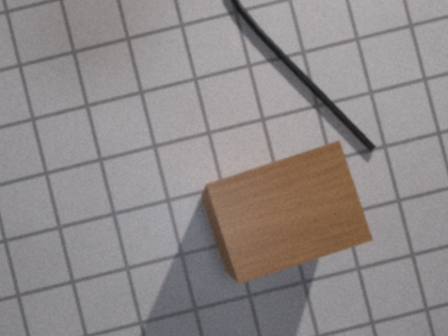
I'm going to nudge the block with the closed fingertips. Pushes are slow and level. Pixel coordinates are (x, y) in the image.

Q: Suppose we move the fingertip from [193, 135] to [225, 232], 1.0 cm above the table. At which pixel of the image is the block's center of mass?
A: [274, 215]

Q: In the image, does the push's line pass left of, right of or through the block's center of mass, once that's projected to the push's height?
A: Left of it

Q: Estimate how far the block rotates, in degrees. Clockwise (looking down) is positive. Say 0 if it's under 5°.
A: -41
